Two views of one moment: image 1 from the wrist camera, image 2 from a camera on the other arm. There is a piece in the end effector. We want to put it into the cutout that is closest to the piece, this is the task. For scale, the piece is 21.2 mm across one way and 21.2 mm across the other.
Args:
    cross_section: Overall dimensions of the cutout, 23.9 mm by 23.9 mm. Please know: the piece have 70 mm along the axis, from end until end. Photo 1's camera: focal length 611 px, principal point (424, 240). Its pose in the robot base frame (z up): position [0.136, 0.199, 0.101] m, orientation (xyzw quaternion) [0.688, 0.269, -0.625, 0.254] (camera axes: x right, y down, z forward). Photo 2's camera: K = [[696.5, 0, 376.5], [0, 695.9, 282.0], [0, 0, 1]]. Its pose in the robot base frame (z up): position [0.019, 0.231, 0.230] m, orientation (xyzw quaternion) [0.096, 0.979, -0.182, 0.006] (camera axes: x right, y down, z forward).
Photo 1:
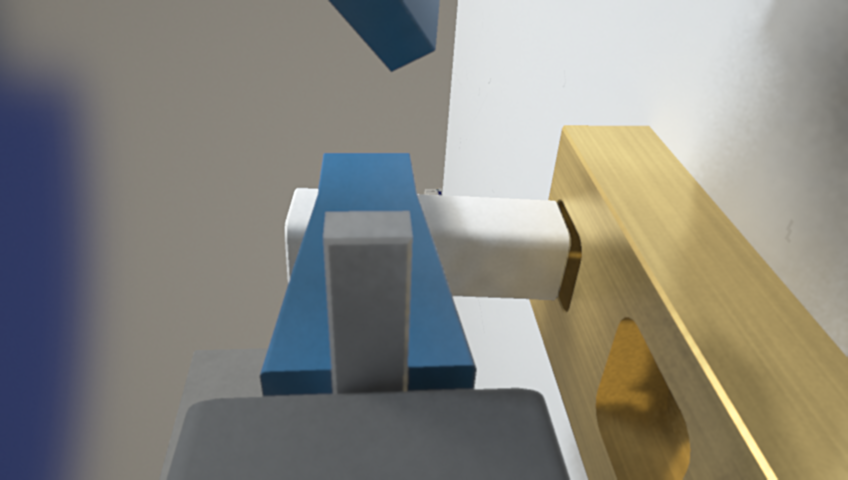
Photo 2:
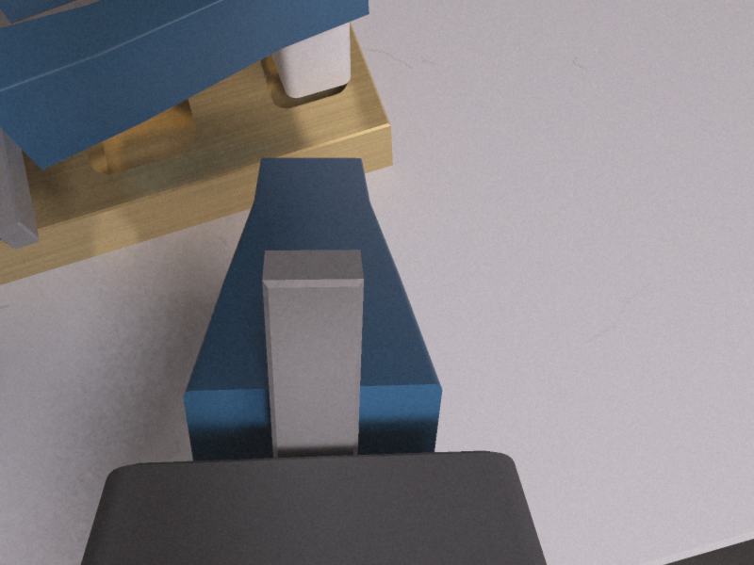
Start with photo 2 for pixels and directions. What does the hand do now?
Tilt the piece's rear end 3.5° to the left, pivoting on its tip. Twist it 2.1° clockwise, as seen from its rear end. Move the piece 2.7 mm to the left. Then guide it straight in.

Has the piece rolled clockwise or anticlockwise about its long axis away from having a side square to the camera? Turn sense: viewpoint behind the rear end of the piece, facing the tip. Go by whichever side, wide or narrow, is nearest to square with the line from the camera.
anticlockwise

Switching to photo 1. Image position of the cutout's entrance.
(562, 255)

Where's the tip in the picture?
(555, 250)

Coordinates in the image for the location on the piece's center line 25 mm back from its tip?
(463, 246)

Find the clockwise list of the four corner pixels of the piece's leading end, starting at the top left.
(555, 198), (572, 240), (556, 302), (542, 258)

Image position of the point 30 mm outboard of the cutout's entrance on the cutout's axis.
(450, 257)

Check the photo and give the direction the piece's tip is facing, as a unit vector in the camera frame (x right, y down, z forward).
[1.00, 0.04, 0.06]

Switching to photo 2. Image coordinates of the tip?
(310, 65)

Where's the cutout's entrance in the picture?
(303, 70)

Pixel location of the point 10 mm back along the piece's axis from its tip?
(308, 44)

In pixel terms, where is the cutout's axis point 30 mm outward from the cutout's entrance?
(287, 0)

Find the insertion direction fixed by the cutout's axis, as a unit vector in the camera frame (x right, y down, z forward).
[0.05, 0.35, 0.93]

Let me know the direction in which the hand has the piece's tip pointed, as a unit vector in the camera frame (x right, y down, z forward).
[-0.02, 0.34, 0.94]

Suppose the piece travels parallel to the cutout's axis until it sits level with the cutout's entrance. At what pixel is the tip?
(311, 67)

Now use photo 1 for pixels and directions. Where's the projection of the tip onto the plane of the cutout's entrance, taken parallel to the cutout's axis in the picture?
(559, 250)

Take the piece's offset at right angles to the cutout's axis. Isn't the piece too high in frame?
Yes

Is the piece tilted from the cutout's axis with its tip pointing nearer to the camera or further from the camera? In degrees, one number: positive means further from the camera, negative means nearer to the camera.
-1.6

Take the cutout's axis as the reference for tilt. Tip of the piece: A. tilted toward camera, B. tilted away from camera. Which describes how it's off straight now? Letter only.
A
